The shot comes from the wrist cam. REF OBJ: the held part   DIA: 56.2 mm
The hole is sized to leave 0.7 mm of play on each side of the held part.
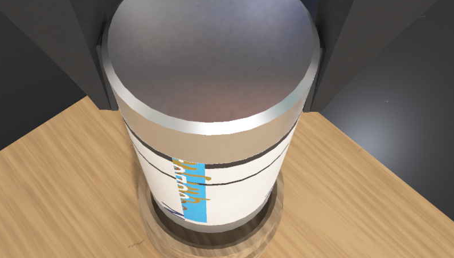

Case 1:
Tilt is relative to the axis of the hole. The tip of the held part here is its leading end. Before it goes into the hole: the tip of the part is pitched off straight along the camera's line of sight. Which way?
Away from the lens
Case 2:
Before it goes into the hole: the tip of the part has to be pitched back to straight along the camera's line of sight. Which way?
Toward the lens
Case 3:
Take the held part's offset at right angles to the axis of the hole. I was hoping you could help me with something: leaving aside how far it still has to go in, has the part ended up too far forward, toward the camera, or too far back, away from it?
back
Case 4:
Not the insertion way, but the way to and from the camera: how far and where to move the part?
2 mm closer to the camera
